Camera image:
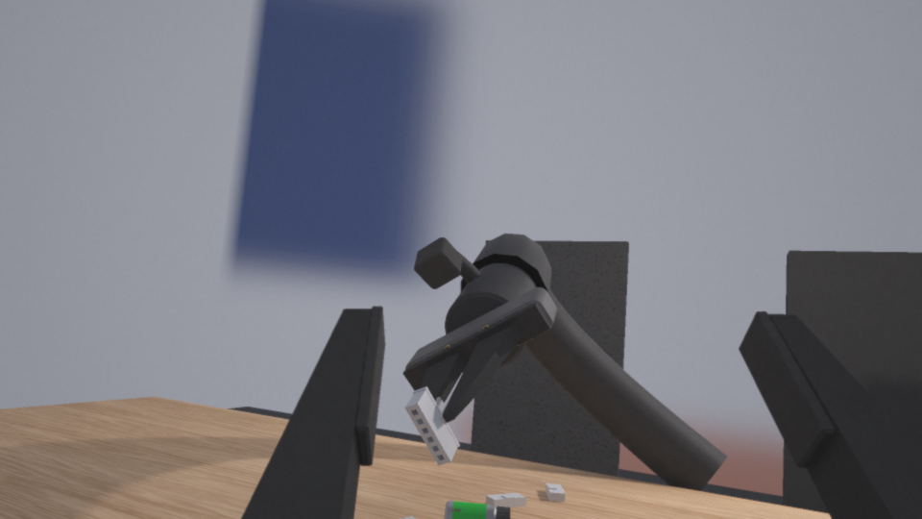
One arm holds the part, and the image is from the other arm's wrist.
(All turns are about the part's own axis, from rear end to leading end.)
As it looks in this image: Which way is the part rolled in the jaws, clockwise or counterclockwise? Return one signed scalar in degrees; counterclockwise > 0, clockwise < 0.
-5
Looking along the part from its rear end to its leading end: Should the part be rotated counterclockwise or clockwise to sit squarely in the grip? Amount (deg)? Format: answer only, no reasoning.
5 degrees clockwise
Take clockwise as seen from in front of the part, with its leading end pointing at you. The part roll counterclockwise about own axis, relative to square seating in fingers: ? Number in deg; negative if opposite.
-5
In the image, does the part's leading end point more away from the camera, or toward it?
toward
